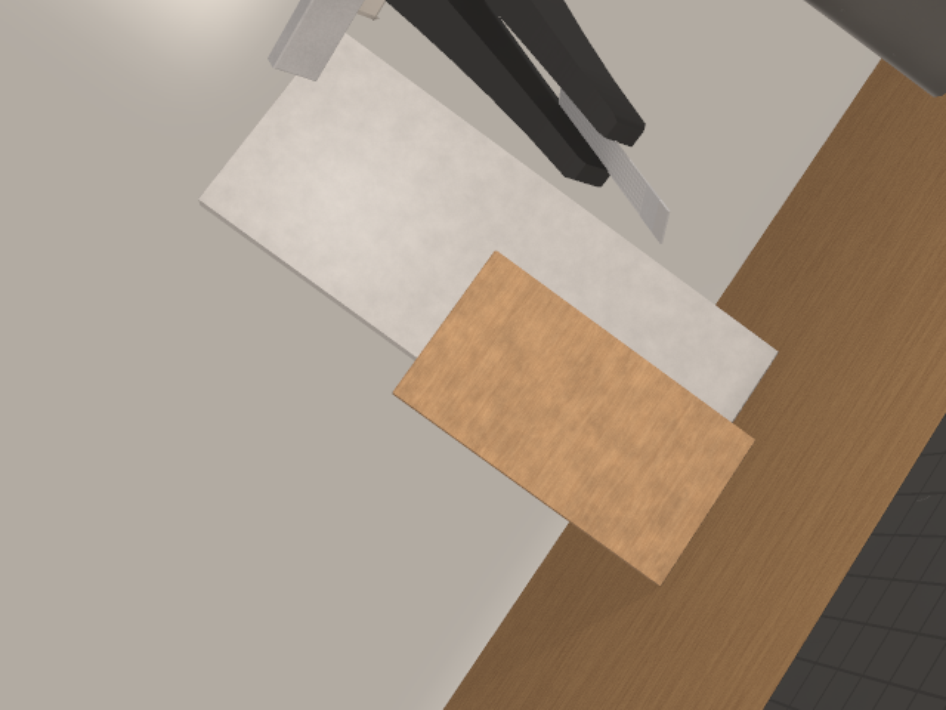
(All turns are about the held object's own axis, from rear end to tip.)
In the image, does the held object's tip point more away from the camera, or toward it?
toward
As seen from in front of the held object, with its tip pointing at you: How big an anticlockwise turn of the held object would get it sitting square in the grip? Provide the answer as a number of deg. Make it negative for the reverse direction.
-31.2
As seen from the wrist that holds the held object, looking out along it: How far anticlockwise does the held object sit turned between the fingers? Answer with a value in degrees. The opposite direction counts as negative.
-31.2
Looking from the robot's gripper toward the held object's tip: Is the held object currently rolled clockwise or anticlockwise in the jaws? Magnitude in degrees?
clockwise, 31.2°
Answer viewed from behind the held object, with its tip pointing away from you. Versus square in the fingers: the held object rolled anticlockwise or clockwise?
clockwise
